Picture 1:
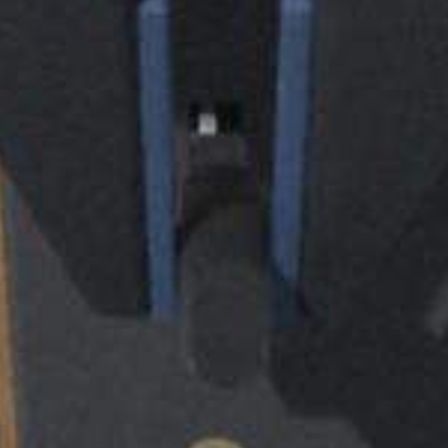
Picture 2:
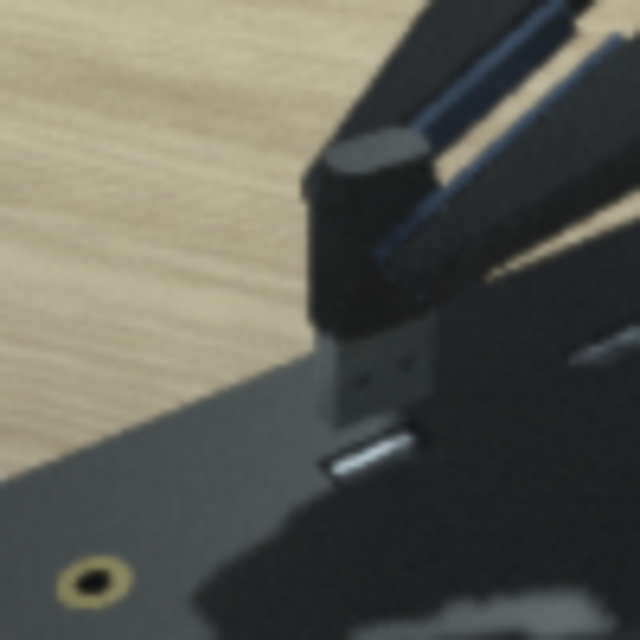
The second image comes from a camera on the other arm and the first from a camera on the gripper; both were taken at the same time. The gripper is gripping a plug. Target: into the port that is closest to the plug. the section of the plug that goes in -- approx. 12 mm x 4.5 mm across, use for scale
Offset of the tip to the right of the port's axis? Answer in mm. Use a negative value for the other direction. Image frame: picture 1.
0.0
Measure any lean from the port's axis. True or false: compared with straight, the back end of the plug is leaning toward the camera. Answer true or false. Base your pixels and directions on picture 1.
true
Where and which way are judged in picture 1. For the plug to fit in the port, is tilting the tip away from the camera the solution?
No
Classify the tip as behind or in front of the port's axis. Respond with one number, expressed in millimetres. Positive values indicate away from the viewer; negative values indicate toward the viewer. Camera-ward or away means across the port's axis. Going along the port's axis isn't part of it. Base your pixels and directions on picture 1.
0.2
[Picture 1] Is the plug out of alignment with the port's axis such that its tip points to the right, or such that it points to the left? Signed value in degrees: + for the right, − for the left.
-2
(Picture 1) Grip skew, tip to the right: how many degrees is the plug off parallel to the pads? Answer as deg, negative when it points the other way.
-2
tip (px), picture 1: [216, 196]
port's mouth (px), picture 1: [216, 167]
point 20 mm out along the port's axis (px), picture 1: [215, 251]
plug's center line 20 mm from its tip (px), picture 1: [223, 274]
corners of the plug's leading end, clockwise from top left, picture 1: [191, 132], [241, 131], [239, 257], [192, 258]
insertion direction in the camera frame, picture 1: [0.02, -0.60, 0.80]
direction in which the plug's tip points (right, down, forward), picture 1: [-0.02, -0.56, 0.83]
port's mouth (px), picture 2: [377, 451]
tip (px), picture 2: [372, 403]
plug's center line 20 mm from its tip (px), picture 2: [375, 246]
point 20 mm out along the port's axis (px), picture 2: [367, 300]
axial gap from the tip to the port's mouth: 6.7 mm
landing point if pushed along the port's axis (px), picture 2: [376, 452]
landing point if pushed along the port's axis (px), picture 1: [216, 169]
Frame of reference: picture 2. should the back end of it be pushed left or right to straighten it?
left
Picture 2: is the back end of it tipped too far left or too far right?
right
